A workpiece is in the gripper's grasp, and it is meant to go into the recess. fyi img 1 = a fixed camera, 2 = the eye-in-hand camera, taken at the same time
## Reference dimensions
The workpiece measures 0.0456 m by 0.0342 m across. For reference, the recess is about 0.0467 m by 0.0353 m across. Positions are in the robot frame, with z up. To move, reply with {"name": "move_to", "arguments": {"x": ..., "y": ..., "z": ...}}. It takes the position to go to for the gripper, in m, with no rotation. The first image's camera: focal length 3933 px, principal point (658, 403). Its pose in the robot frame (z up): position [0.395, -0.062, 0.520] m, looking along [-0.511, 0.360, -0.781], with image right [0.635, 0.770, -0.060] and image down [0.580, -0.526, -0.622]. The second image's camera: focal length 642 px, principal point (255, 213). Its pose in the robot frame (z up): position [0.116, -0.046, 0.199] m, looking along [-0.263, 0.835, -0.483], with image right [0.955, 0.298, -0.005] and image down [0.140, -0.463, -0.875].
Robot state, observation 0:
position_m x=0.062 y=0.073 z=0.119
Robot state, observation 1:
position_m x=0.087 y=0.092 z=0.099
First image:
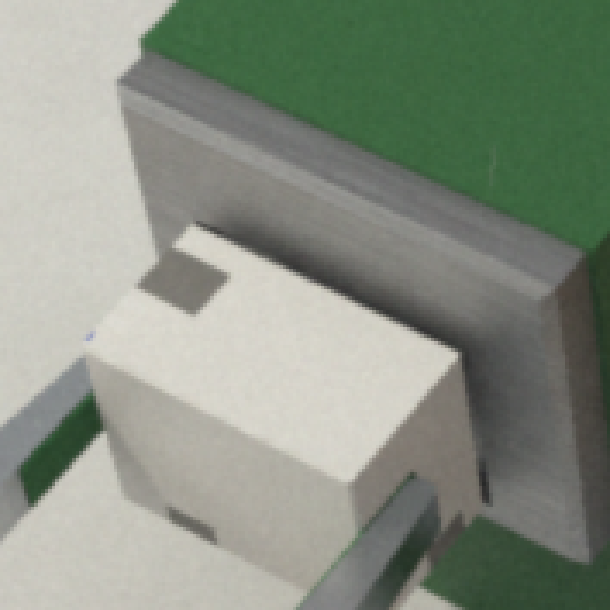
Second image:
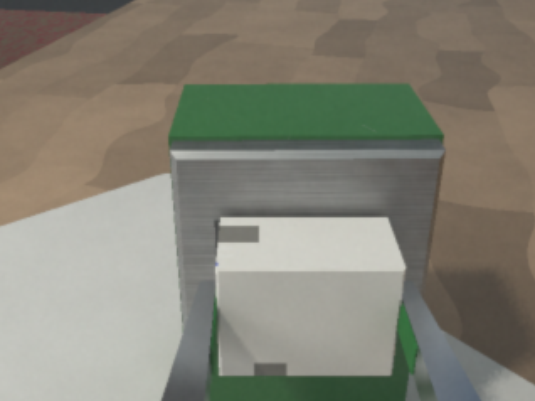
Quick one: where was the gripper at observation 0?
x=0.062 y=0.073 z=0.119

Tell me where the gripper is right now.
x=0.087 y=0.092 z=0.099

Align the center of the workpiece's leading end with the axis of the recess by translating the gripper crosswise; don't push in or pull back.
{"name": "move_to", "arguments": {"x": 0.086, "y": 0.092, "z": 0.096}}
